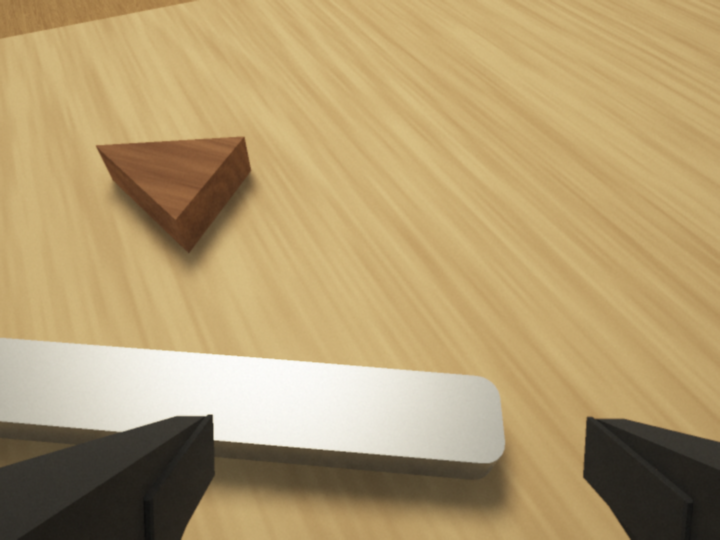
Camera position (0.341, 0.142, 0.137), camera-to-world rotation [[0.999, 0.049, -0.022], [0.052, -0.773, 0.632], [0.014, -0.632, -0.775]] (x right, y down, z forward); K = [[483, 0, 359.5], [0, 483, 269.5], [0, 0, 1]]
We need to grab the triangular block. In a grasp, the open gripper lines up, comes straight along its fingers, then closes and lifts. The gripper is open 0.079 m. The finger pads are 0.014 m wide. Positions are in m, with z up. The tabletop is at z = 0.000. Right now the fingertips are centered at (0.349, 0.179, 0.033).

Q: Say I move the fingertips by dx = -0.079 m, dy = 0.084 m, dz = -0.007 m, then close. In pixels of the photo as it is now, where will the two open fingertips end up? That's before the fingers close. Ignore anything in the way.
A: (48, 188) and (281, 191)

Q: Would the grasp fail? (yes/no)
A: yes
